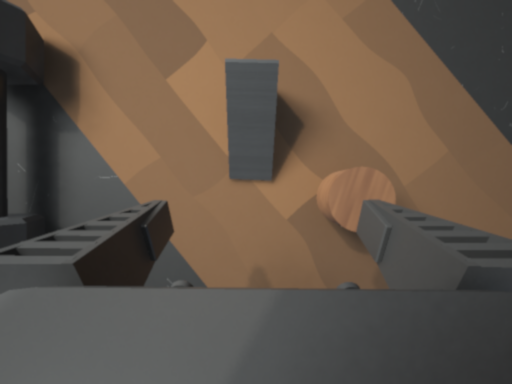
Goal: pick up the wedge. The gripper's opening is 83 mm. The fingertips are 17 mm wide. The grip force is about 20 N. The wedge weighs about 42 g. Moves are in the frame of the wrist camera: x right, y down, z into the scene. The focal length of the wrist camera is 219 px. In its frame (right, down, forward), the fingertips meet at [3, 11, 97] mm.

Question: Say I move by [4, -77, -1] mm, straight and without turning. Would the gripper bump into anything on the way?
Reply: No

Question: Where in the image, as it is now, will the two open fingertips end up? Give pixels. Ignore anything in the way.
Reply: [178, 43] and [368, 38]

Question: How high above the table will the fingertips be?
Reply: 70 mm

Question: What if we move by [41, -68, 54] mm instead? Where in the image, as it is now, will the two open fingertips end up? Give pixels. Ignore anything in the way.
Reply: [260, 110] and [382, 107]

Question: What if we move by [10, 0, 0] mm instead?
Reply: [193, 216] and [381, 216]

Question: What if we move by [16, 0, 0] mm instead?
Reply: [206, 216] and [394, 216]

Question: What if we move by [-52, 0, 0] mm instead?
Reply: [56, 216] and [240, 216]

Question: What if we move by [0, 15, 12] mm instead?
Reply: [180, 243] and [347, 244]

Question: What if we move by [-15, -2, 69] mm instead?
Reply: [186, 203] and [295, 203]

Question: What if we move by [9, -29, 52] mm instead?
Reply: [214, 166] and [336, 165]
